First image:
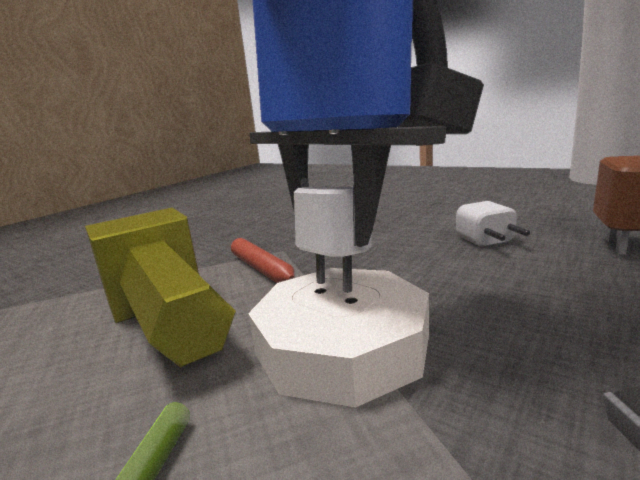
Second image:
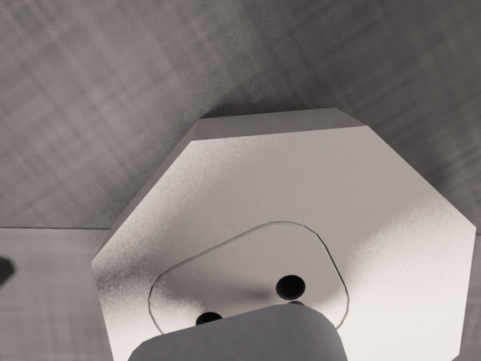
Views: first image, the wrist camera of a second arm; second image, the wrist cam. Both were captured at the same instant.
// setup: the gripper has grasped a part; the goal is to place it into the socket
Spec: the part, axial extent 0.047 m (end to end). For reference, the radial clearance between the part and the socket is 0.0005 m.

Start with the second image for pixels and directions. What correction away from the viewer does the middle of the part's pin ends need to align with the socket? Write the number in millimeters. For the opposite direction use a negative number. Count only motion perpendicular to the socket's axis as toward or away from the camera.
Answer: 0

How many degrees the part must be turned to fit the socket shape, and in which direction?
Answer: 8° counterclockwise

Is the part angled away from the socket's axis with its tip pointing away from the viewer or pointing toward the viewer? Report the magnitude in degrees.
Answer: 8° away

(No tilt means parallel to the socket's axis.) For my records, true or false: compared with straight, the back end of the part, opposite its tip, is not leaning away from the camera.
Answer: True

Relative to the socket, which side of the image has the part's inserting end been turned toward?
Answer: Right

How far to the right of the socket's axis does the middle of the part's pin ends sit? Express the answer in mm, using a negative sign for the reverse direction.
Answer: 0

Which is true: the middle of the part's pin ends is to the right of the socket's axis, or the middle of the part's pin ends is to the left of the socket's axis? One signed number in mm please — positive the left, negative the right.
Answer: 0
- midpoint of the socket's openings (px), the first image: [335, 295]
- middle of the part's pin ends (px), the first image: [333, 287]
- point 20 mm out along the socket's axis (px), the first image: [331, 256]
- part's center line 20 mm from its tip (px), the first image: [332, 246]
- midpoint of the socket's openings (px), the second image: [249, 306]
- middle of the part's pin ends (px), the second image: [249, 321]
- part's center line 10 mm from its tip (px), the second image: [246, 352]
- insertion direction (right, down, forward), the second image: [-0.04, -0.33, 0.94]
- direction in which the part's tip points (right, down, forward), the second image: [0.08, -0.21, 0.97]
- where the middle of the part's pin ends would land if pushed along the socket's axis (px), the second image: [248, 307]
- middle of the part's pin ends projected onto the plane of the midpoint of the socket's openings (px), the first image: [334, 295]

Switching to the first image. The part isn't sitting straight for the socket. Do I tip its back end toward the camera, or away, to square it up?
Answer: Toward

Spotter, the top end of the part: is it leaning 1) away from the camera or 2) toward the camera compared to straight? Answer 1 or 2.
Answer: 1
